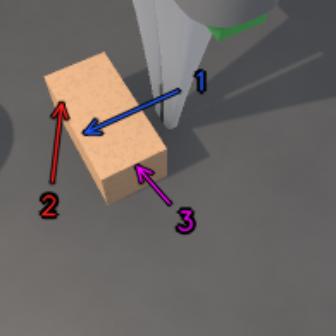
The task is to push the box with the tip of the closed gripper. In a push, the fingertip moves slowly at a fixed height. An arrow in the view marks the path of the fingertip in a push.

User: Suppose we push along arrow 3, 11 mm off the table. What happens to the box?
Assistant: It slides along with almost no turn.
